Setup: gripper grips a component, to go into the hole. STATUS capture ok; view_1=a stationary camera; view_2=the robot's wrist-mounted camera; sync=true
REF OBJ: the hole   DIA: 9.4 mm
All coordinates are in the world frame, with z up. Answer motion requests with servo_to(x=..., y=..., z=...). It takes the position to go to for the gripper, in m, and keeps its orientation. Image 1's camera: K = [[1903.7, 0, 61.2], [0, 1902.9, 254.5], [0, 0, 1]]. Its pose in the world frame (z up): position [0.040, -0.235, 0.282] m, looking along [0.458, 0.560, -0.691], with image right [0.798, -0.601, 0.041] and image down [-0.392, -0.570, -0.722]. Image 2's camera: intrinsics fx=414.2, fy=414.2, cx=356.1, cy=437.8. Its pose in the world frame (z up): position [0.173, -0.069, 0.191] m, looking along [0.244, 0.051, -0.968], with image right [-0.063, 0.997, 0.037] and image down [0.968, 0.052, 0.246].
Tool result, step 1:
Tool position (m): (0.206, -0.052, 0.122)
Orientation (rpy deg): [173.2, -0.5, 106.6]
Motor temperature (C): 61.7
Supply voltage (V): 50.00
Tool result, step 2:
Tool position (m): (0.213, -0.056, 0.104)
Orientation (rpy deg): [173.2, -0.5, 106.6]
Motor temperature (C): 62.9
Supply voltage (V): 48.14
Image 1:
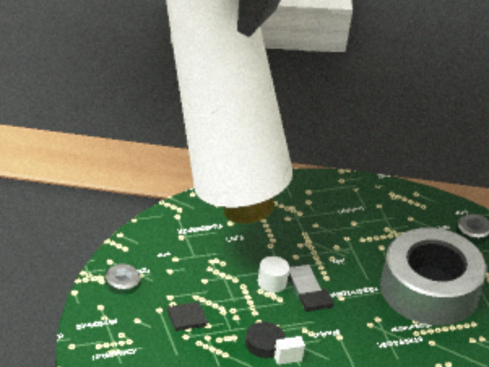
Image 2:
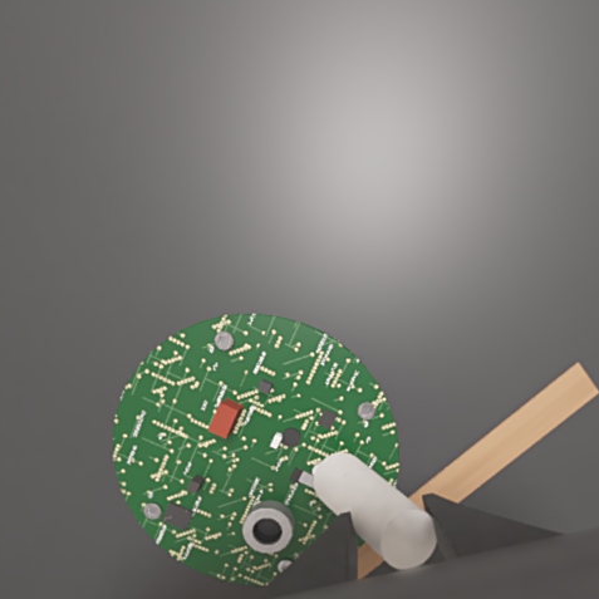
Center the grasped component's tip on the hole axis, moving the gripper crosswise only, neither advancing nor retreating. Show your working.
Now at (0.213, -0.056, 0.104)
Move by (0.025, -0.022, 0.000)
x: 0.213 + 0.025 = 0.238
y: -0.056 - 0.022 = -0.078
z: 0.104 + 0.000 = 0.104
Final answer: servo_to(x=0.238, y=-0.078, z=0.104)
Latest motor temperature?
62.9 C
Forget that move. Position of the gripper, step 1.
(0.206, -0.052, 0.122)
